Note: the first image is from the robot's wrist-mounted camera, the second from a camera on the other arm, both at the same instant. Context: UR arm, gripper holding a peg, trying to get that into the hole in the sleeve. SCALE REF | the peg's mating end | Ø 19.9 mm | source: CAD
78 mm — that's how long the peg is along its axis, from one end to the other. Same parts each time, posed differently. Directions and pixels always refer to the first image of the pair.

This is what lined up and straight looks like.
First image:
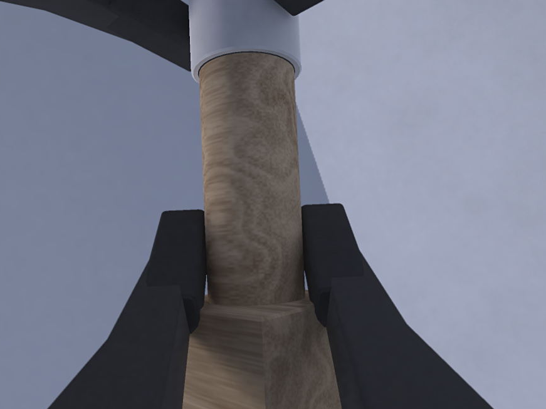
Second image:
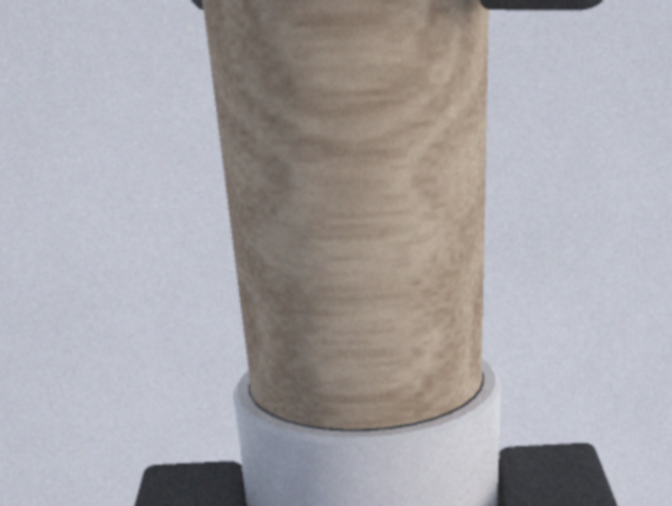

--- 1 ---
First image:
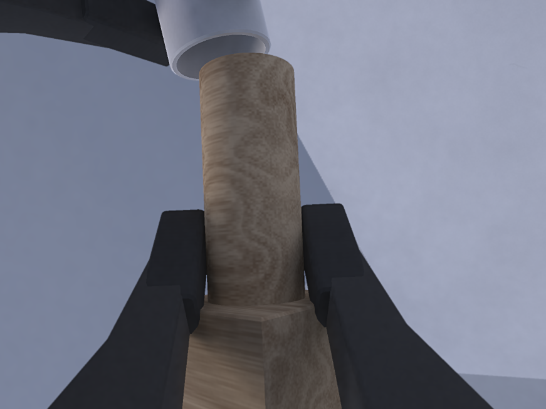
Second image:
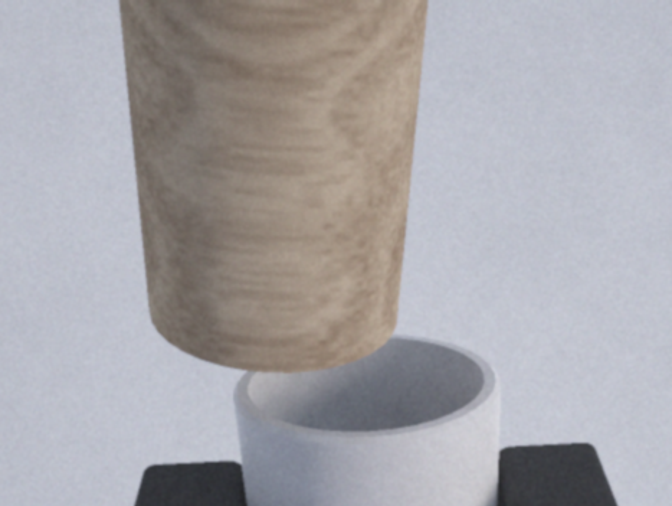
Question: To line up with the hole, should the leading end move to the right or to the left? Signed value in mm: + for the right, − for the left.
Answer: -4.5

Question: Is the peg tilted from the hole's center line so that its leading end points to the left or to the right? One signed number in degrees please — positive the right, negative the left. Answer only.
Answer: 11

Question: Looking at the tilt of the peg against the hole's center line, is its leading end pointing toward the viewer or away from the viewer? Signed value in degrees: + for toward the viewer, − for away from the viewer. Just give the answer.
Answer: -3

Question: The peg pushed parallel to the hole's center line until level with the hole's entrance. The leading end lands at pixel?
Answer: [239, 42]

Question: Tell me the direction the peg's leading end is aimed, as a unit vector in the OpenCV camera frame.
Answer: [-0.05, -1.00, 0.05]

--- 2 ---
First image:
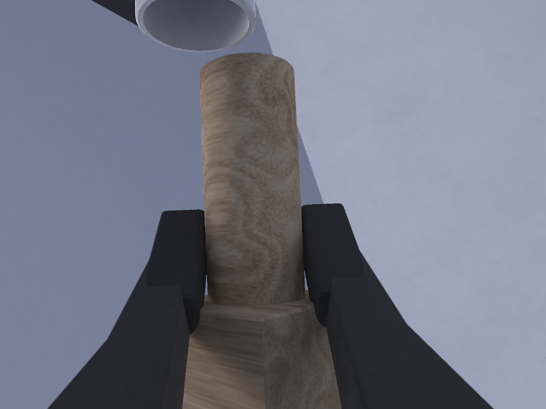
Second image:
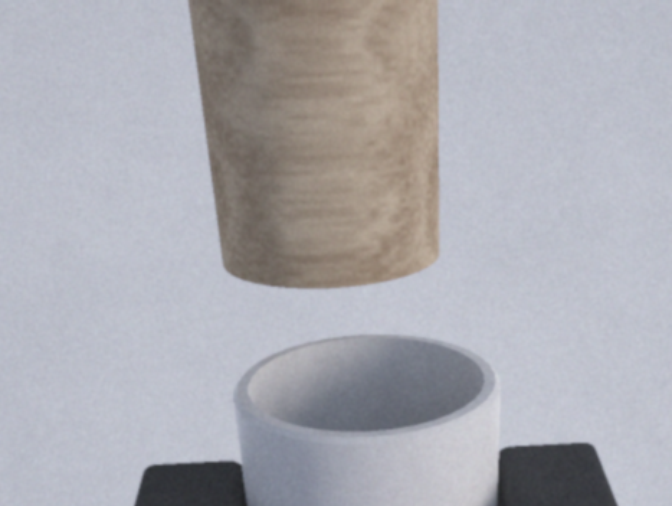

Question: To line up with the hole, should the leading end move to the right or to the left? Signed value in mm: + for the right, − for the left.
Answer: -9.6

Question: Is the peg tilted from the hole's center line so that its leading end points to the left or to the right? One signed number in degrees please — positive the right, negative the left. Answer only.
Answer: 0

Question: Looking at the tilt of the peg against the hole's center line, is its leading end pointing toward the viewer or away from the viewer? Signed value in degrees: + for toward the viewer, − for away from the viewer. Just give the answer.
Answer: 0

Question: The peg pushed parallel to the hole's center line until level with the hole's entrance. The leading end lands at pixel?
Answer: [245, 39]

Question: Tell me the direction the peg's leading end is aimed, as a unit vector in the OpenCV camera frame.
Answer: [-0.05, -1.00, 0.05]
